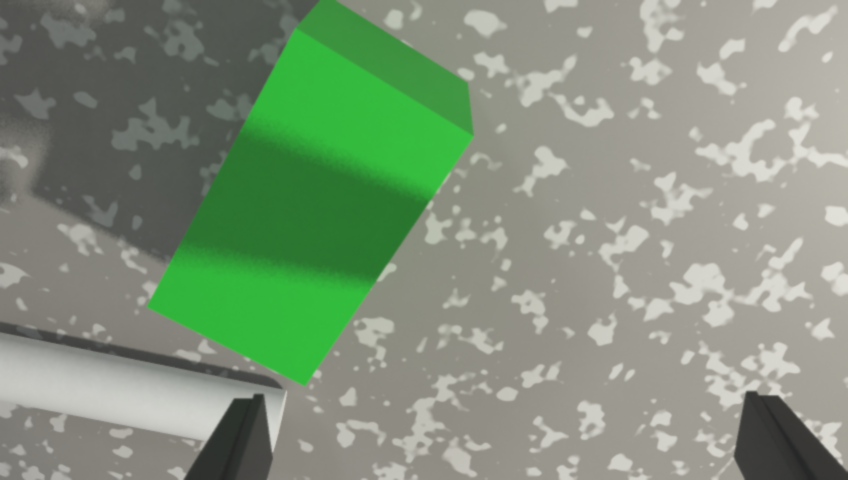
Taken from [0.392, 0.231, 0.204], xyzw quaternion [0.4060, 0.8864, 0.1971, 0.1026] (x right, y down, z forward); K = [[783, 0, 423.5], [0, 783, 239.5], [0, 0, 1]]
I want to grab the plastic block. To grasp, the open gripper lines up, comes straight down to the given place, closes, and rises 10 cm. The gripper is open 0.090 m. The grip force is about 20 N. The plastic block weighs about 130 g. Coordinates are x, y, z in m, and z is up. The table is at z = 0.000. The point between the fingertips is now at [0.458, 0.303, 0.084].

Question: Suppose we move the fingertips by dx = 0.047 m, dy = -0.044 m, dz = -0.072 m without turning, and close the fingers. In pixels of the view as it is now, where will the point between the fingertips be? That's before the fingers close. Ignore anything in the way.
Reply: [255, 276]

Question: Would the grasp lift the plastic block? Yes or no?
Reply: No

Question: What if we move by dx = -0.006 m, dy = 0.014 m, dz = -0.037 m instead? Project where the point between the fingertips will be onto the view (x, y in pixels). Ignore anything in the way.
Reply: [550, 339]

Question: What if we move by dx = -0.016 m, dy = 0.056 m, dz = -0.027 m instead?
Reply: [713, 437]

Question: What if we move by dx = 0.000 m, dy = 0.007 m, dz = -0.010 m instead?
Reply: [523, 411]

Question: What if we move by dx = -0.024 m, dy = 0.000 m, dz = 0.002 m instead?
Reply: [592, 353]

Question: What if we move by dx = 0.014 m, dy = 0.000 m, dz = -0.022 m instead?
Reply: [453, 397]
